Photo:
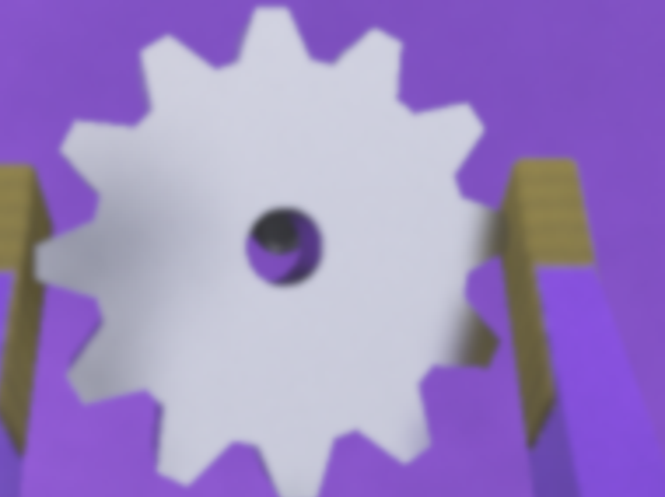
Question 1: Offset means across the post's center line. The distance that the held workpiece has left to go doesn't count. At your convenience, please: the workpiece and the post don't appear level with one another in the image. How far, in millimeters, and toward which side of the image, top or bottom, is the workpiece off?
Toward the bottom, 2 mm

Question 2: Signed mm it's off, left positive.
2 mm

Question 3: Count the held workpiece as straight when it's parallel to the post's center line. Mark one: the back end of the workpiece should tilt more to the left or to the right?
left

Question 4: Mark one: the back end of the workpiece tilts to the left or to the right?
right

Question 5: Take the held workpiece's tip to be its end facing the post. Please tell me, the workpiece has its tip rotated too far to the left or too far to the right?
Too far to the left.
